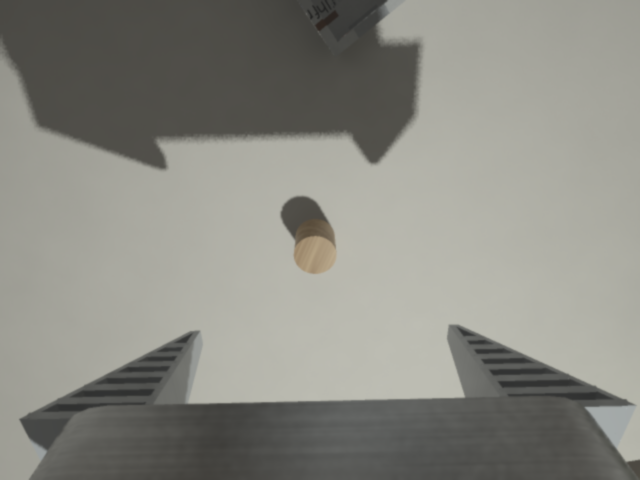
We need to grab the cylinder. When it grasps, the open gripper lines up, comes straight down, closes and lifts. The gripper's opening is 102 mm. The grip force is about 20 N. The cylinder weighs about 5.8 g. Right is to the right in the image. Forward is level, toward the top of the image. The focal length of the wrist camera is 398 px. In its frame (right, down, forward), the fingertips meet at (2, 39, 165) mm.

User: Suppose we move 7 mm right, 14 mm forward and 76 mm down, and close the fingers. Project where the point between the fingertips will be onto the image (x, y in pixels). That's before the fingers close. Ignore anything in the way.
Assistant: (335, 227)

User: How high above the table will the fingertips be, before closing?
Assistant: 5 mm

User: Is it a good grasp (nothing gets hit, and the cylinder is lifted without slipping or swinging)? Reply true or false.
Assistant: true

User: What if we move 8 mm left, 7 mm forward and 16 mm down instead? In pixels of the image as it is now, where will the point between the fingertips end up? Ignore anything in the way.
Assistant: (306, 298)

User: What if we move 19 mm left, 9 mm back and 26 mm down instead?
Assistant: (284, 314)

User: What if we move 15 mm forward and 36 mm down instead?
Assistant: (323, 259)

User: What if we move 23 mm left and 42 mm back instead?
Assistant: (274, 407)

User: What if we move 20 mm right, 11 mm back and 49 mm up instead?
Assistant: (390, 463)

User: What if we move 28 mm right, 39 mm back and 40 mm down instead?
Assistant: (373, 342)

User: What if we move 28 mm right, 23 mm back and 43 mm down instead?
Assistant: (374, 316)
